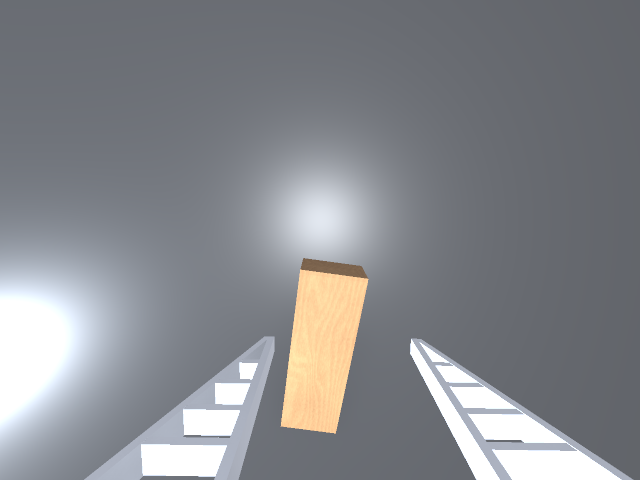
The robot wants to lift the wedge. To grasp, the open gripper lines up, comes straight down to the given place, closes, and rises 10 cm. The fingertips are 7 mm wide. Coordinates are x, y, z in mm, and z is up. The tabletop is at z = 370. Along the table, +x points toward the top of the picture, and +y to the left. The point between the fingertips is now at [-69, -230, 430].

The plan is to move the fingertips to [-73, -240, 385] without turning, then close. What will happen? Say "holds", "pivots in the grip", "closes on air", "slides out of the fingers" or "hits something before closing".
hits something before closing
